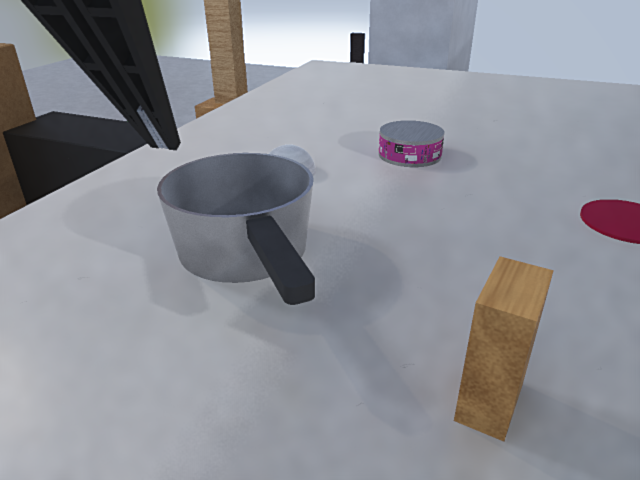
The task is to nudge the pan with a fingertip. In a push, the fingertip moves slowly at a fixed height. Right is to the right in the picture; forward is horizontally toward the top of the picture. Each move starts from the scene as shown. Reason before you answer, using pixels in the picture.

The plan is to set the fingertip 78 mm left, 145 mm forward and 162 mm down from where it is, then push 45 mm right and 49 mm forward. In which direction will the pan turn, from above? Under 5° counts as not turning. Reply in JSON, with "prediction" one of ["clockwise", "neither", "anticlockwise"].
Center of mass: (242, 224)
Path: (149, 263) to (210, 235)
Looking along the push, its line passes 26 mm left of the center of mass.
Pushing on the left turns it clockwise.
Answer: {"prediction": "clockwise"}

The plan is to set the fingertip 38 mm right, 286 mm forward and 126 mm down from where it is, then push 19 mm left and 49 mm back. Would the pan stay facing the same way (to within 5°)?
Center of mass: (242, 224)
Path: (288, 162) to (266, 181)
Looking along the push, its line passes 1 mm left of the center of mass.
That leaves almost no lever to turn it.
Answer: Yes.

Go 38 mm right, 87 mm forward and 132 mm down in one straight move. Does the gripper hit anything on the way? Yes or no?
Path of the gripper's tip: (165, 145) to (274, 271)
Height above the table: 175 mm to 43 mm
After 134 mm, a finger hits the pan at (269, 261).
Answer: Yes
